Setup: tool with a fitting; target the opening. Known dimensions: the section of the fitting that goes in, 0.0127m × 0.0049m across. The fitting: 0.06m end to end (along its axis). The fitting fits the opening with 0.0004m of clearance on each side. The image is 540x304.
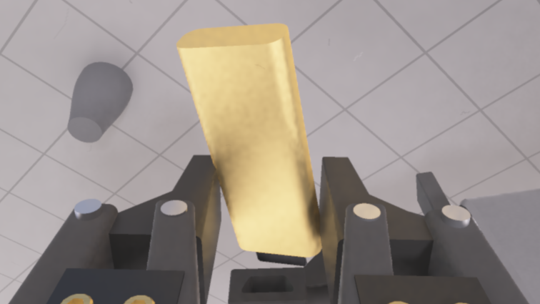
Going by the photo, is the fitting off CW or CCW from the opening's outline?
It's off 17° CW.
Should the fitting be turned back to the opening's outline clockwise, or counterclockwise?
counterclockwise
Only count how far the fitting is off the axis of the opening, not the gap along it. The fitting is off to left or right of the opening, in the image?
Right
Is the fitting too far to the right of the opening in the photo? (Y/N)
Y
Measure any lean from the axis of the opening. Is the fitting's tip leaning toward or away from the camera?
It's leaning away from the camera.
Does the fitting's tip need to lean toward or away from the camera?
It needs to lean toward the camera.
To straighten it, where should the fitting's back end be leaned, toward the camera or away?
It should be leaned away from the camera.
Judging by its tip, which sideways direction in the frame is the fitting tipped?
Right
